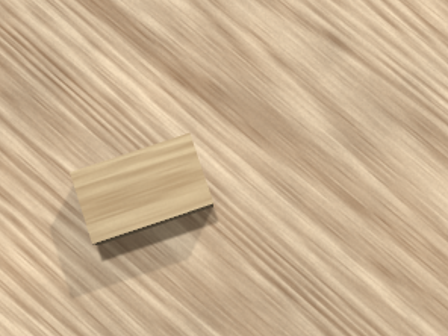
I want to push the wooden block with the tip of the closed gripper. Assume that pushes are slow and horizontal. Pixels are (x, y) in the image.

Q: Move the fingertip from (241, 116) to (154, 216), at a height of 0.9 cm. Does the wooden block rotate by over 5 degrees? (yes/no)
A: yes
